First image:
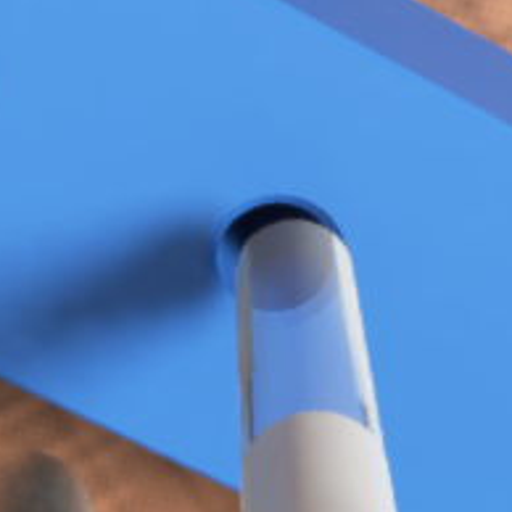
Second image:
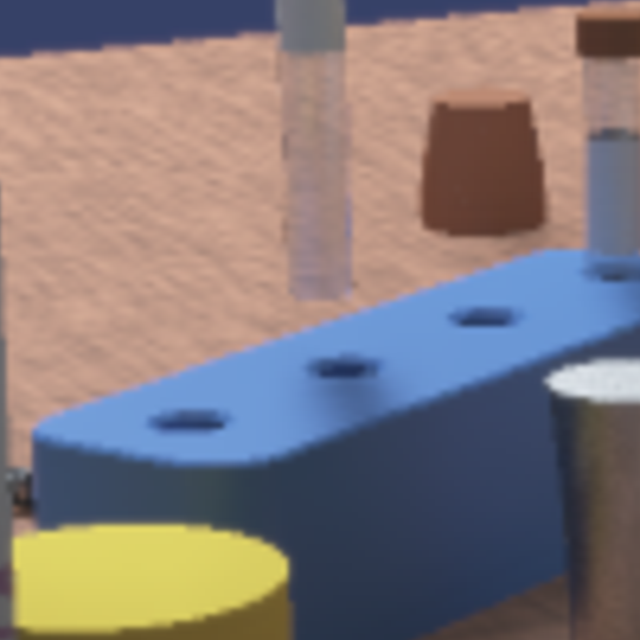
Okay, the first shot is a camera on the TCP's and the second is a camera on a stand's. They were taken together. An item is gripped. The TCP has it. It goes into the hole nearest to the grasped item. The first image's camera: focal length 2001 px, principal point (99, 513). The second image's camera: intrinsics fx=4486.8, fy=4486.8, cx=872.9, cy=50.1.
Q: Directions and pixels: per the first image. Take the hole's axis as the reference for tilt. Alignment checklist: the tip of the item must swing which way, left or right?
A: left
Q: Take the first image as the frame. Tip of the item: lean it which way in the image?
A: Left
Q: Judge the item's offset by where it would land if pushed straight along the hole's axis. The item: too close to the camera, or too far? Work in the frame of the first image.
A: Too close
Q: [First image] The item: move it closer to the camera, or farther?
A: Farther
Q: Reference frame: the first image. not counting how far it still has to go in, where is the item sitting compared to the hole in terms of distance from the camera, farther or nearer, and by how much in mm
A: nearer, 3 mm
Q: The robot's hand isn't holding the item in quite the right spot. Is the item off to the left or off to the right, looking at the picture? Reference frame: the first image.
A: It's off to the right.
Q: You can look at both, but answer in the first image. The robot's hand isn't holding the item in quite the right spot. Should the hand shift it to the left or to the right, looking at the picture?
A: It should shift it to the left.
